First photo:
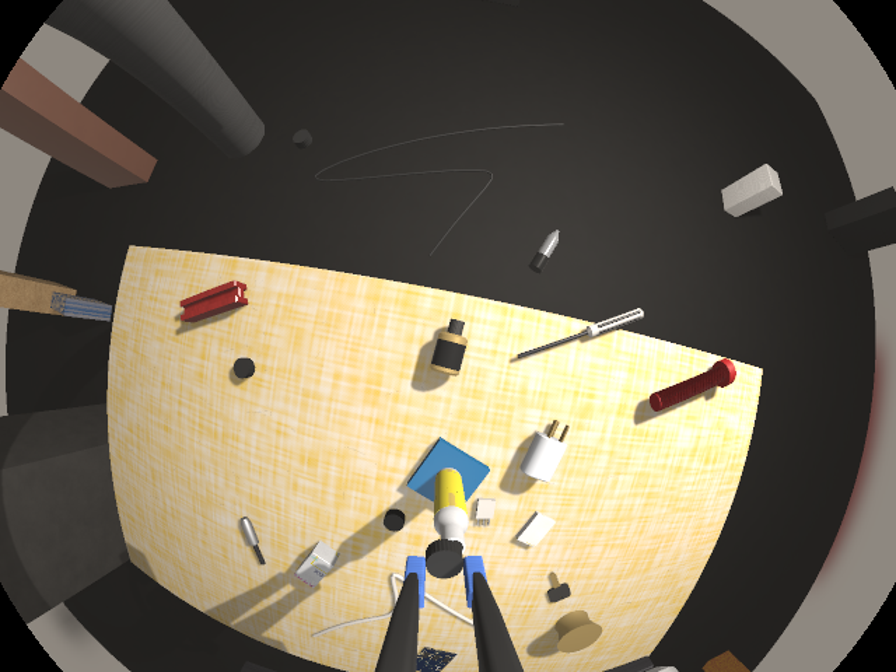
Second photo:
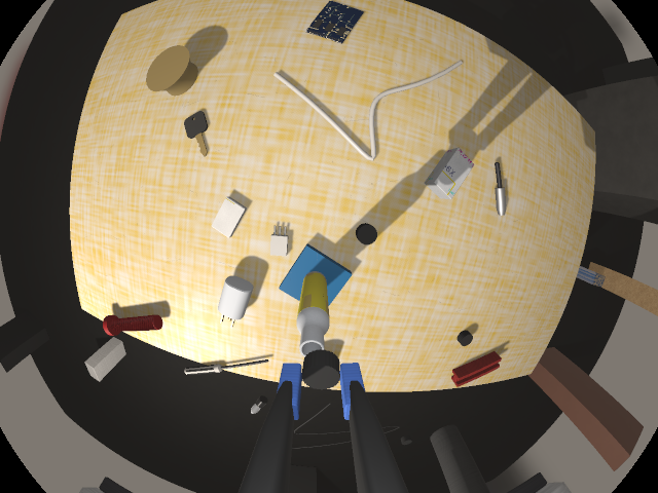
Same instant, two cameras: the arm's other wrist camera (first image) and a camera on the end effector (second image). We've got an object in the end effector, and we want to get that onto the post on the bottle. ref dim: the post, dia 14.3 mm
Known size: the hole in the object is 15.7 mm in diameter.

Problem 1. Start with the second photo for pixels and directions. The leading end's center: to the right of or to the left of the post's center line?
Right
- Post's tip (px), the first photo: (452, 547)
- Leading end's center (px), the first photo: (443, 553)
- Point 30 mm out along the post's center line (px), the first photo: (455, 580)
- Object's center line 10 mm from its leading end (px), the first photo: (444, 563)
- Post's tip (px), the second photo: (311, 350)
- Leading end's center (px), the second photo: (321, 362)
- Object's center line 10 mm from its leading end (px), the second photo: (321, 375)
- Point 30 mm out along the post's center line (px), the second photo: (310, 388)
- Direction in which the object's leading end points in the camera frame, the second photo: [0.00, -0.26, 0.96]
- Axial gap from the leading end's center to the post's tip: 8.4 mm
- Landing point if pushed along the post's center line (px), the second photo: (321, 353)
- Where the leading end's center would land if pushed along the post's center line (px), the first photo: (443, 544)

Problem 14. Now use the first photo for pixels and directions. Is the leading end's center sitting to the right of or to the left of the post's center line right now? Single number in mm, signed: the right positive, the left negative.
-5.2

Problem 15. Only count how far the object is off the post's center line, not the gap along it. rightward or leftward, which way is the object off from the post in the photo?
leftward
